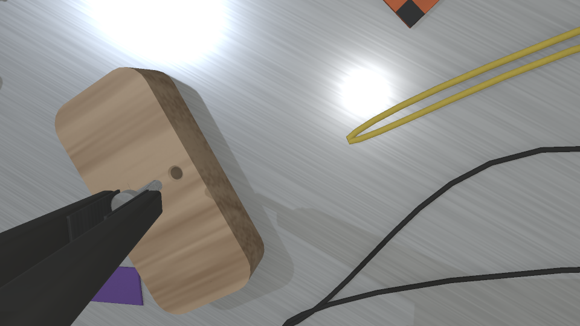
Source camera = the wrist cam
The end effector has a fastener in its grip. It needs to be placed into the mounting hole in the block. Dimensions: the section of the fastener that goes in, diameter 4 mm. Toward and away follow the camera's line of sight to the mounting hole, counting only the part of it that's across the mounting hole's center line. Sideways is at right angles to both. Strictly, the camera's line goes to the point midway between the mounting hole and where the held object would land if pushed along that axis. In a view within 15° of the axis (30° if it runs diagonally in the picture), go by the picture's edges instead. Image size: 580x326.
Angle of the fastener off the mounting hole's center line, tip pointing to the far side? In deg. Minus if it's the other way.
10.3

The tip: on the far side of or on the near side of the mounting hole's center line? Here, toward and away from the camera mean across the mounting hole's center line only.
near side

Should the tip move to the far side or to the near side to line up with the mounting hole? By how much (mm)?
2.1 mm to the far side
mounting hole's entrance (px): [175, 173]
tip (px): [156, 185]
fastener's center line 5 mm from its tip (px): [150, 189]
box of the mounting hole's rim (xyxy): [169, 167, 181, 179]
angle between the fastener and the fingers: 0.0°

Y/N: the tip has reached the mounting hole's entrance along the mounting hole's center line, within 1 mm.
no
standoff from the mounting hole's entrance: 16.7 mm
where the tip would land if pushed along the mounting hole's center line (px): [181, 174]
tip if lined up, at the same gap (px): [150, 184]
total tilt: 11.0°
